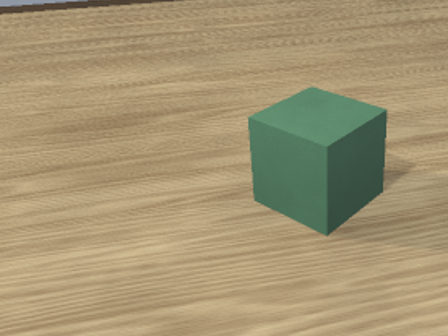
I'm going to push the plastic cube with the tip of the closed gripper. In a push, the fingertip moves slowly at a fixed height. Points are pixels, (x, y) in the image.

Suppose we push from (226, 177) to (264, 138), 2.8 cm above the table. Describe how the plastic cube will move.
It slides, and turns clockwise by about 40° (seen from above).
